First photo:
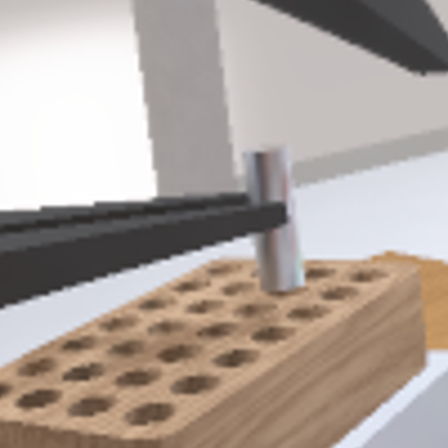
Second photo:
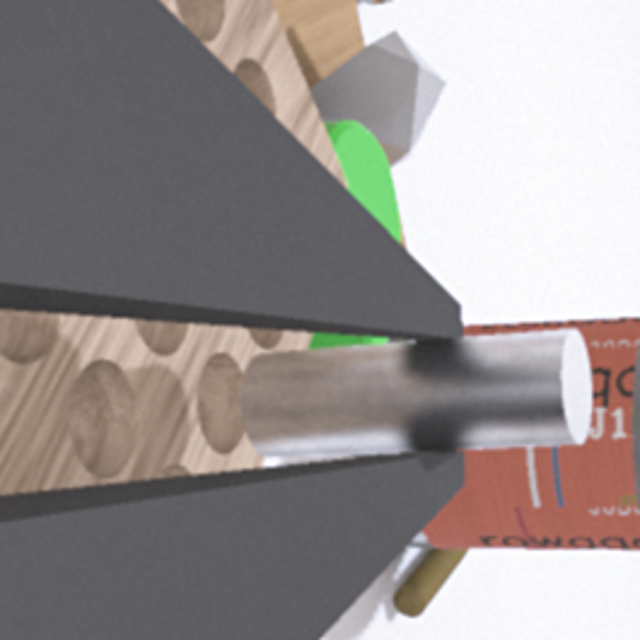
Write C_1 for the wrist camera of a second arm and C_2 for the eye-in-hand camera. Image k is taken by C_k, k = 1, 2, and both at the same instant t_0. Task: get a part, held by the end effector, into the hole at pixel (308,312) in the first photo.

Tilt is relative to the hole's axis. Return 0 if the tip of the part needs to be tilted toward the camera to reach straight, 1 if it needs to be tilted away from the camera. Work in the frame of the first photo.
1

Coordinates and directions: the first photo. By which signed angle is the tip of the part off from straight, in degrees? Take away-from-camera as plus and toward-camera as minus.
-1.7°

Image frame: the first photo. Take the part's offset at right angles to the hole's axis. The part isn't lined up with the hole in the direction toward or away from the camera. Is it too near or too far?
Too near

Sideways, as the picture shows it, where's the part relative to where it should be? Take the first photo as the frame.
Too far left

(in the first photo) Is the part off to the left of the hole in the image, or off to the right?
It's off to the left.

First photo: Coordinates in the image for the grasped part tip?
(282, 284)

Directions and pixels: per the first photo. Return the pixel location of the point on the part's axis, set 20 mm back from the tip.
(271, 203)

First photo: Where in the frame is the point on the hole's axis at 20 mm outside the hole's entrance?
(298, 233)

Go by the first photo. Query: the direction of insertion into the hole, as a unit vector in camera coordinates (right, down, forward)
[0.08, 0.93, 0.35]

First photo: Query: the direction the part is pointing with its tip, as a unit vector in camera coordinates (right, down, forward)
[0.09, 0.94, 0.32]

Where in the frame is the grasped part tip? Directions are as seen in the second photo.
(266, 405)

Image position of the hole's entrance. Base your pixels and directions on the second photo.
(223, 403)

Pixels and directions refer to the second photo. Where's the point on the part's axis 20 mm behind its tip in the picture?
(447, 394)

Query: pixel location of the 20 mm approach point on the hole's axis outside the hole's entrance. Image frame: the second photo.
(391, 398)

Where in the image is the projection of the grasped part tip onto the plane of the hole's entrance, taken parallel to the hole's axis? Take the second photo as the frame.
(197, 407)

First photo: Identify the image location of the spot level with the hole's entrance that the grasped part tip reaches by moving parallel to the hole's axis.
(286, 317)
